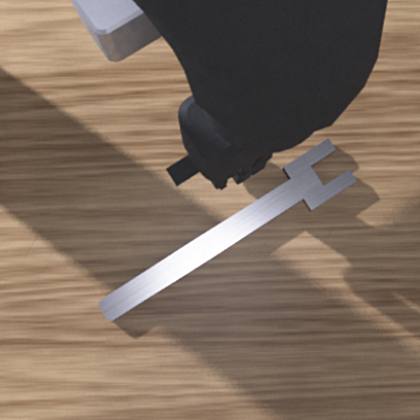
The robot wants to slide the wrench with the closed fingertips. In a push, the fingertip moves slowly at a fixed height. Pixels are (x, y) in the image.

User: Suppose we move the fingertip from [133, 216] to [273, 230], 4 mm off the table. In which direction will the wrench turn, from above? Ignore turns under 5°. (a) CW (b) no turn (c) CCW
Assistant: b
